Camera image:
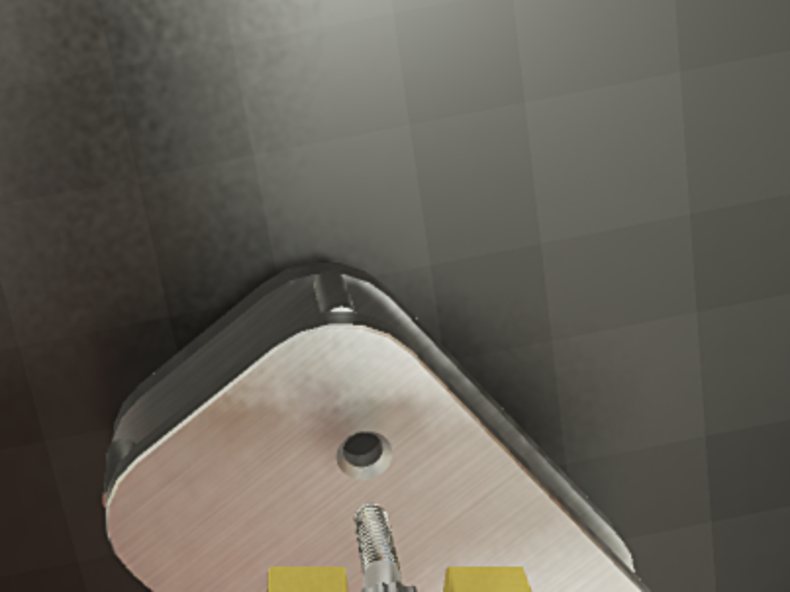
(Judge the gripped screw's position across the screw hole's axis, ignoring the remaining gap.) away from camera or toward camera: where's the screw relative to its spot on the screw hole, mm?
away from camera, 3.3 mm
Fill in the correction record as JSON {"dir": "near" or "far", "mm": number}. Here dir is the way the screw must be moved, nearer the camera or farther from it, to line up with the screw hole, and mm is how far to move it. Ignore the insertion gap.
{"dir": "near", "mm": 3.3}
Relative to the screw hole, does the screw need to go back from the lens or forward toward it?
Forward toward the lens, 3.3 mm.
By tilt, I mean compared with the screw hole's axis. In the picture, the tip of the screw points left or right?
right
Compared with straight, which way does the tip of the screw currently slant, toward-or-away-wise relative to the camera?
Away from the camera
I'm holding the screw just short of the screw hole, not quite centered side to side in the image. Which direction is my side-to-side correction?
Rightward.
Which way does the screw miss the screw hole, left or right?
left
